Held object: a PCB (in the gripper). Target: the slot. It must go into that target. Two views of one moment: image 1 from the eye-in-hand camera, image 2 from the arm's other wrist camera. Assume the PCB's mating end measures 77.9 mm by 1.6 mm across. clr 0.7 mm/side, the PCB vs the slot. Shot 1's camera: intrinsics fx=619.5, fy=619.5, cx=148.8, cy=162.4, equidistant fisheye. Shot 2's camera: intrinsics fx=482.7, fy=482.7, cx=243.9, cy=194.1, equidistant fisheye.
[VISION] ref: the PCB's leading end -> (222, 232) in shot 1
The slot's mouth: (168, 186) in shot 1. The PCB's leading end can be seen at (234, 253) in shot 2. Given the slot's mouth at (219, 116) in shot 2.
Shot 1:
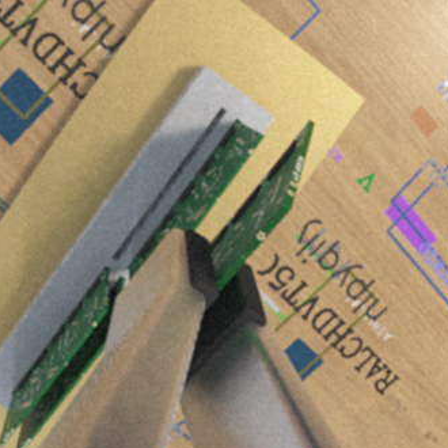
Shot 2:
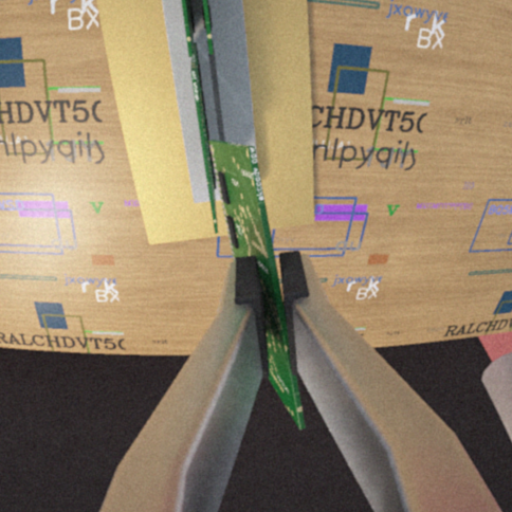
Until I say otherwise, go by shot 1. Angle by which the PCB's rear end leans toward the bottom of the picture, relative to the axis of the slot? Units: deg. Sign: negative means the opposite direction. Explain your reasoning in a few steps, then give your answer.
Leading end at (222, 232)
10 mm back along its center line: (213, 249)
If it were straight, that would be at (229, 243)
The difference has a component of 7.0 px toward the bottom of the picture
At about 3.81 px/mm, that's 7.0 / 3.81 = 1.8 mm
Its rear end leans asin(1.8 / 10) = 10° that way, so its leading end points toward the top of the picture
So: 10
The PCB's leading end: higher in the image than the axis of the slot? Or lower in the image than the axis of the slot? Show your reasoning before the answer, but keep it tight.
Leading end at (222, 232), slot at (168, 186)
Gap along the axis ≈ 97.0 mm
Pushed straight in, it lands at (183, 167)
Its miss has a component of 18.0 px toward the top of the picture
Scale that way ≈ 2.35 px/mm
Offset = 18.0 / 2.35 = 7.7 mm
So: Higher
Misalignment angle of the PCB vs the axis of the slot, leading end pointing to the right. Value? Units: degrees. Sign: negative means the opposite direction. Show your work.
Leading end at (222, 232)
10 mm back along its center line: (213, 249)
If it were straight, that would be at (229, 243)
The difference has a component of 14.6 px to the left
At about 3.94 px/mm, that's 14.6 / 3.94 = 3.7 mm
Its rear end leans asin(3.7 / 10) = 22° that way, so its leading end points to the right
So: 22
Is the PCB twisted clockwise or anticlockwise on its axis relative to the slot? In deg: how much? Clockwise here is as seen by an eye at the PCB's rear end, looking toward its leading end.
2° anticlockwise
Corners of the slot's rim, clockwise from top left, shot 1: (220, 108), (226, 112), (117, 260), (111, 257)
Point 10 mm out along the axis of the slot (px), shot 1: (170, 191)
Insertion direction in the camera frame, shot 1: [-0.05, -0.17, 0.98]
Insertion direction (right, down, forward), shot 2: [-0.09, -0.52, 0.85]
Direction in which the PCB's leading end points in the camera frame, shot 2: [-0.24, -0.14, 0.96]
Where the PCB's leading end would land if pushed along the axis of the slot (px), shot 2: (220, 134)
